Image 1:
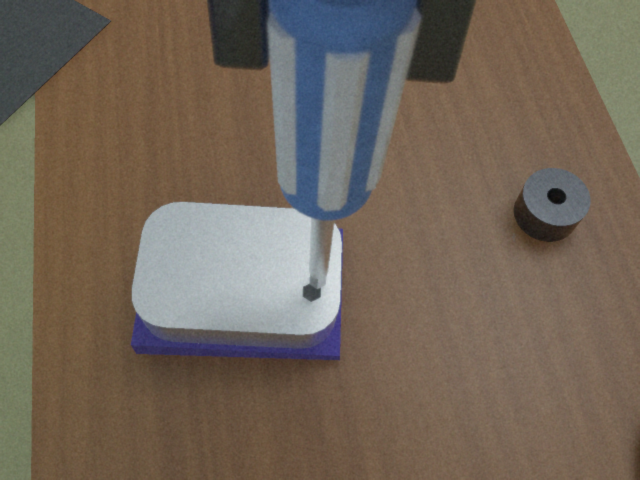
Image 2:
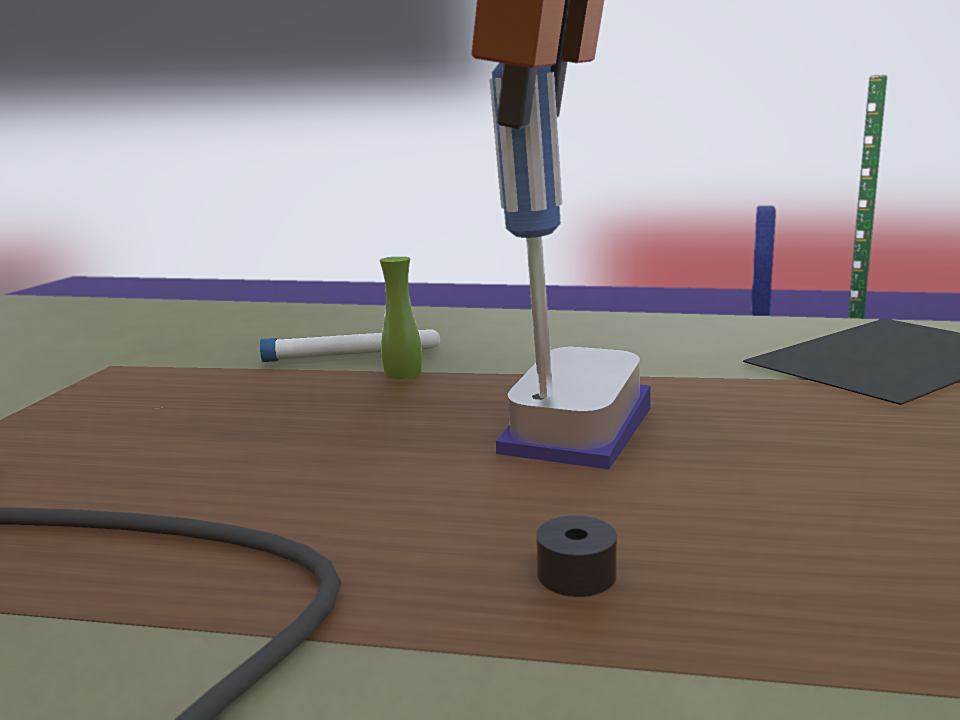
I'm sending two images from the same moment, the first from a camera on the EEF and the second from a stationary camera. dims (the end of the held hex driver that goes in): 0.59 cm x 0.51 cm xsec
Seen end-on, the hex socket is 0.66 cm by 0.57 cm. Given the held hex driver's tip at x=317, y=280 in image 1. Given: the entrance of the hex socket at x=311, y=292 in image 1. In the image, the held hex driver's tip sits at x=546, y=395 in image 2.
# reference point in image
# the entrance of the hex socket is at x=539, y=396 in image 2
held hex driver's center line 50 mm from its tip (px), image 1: x=323, y=211
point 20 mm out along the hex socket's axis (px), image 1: x=314, y=267
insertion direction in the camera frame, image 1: [-0.06, 0.42, 0.91]
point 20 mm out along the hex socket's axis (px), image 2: x=537, y=349
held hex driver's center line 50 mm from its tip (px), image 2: x=536, y=270
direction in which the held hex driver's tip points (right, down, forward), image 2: [0.10, 0.94, 0.33]
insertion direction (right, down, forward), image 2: [0.08, 0.93, 0.36]
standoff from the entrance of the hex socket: 1 mm
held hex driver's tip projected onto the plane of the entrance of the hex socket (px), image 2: x=546, y=399
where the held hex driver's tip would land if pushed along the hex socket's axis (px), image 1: x=317, y=282
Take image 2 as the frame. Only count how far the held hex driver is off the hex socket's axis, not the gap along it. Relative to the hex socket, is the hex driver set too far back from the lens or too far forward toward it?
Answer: Too far forward toward the lens, 3 mm.
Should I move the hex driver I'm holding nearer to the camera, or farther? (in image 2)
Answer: I should move it farther.
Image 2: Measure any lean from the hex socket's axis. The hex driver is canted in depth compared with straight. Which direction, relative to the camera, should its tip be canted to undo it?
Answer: Away from the camera
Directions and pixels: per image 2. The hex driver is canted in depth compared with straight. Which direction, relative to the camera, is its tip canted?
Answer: Toward the camera
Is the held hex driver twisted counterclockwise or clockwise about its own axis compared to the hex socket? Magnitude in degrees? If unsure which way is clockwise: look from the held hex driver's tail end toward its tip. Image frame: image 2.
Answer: clockwise, 1°
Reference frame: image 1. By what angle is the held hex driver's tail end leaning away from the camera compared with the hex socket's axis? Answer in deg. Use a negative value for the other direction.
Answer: -2
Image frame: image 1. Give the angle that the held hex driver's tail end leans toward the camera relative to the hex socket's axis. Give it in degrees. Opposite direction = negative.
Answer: +2
